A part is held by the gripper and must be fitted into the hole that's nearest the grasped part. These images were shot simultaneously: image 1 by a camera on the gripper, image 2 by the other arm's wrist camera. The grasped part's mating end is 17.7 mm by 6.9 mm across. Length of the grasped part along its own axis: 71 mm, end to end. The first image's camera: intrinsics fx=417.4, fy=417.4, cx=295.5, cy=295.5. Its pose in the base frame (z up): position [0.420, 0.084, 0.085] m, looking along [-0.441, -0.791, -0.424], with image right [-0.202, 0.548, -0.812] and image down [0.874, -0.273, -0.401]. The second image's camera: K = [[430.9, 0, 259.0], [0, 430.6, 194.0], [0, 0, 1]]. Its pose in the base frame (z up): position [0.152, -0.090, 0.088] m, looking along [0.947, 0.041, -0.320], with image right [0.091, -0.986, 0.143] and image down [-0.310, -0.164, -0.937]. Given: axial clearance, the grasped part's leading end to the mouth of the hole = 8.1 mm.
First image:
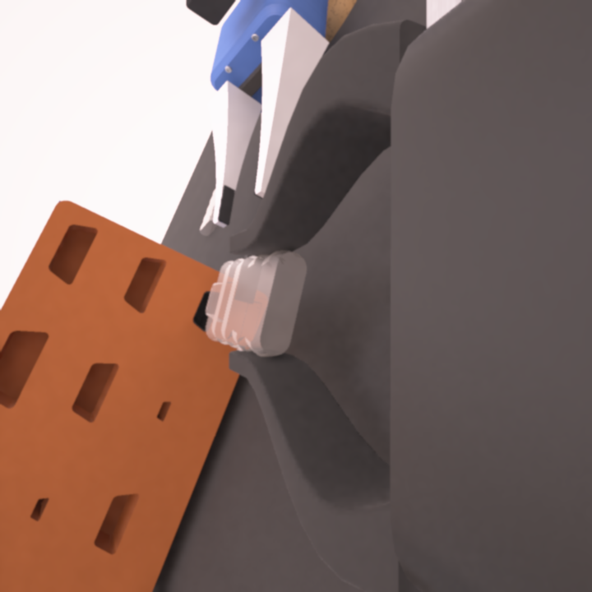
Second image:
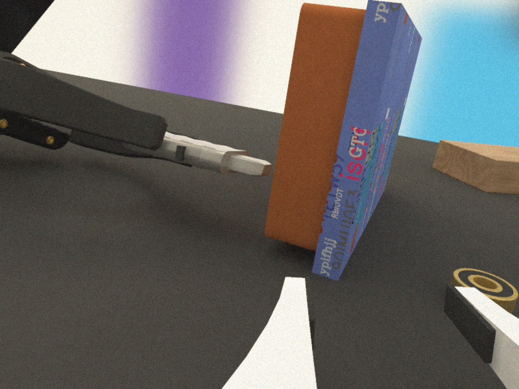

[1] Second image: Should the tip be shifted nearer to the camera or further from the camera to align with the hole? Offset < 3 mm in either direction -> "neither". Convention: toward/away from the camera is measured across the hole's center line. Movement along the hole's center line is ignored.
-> further

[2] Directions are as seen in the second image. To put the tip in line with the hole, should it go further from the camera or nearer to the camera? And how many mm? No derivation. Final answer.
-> further, 4 mm

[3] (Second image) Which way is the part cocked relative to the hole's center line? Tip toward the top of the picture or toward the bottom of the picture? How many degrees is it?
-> 0.0°

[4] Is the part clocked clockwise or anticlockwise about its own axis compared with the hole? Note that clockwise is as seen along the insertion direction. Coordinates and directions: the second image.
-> anticlockwise

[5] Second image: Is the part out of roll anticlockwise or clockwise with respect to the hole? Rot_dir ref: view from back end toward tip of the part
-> anticlockwise

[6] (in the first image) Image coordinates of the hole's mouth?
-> [207, 309]

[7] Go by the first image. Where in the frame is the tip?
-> [214, 300]

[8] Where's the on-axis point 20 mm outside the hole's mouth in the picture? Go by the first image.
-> [220, 311]

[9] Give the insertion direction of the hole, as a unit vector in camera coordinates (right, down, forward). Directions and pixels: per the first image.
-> [-0.46, 0.00, 0.89]

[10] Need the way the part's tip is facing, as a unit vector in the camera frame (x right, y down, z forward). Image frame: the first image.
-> [-0.46, 0.00, 0.89]

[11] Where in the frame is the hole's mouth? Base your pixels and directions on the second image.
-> [286, 173]

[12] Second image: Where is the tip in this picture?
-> [267, 170]

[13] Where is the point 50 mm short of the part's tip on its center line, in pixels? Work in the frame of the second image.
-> [176, 147]

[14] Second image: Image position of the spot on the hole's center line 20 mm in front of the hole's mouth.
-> [247, 164]

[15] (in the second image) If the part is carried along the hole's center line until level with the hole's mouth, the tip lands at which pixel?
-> [283, 174]

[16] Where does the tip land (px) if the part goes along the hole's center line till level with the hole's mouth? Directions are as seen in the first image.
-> [209, 300]
